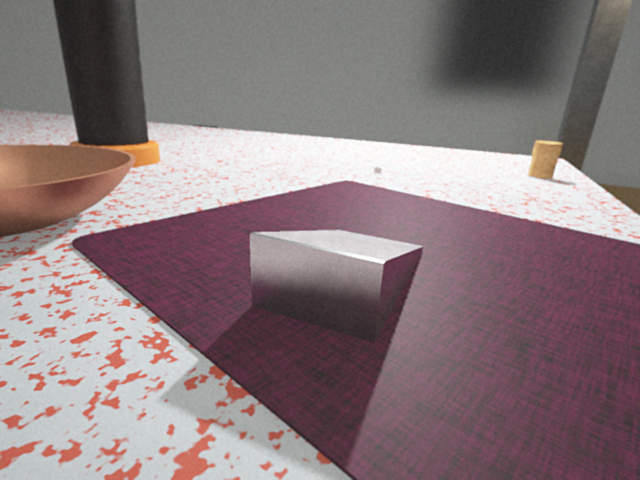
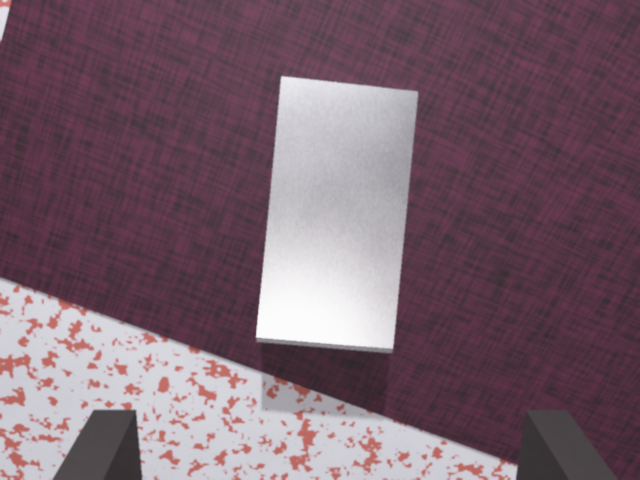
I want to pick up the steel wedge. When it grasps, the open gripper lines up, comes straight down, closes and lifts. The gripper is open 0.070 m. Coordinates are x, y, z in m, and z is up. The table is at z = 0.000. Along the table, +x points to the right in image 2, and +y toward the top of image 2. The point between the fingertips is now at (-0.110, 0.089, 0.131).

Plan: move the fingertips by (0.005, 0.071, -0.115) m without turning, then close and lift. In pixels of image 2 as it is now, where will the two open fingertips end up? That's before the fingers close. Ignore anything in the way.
(229, 43) and (437, 47)

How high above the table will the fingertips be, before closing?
0.016 m

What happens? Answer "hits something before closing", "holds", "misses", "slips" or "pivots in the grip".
misses

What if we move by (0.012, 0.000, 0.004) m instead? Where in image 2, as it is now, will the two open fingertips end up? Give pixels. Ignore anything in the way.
(200, 456) and (591, 456)
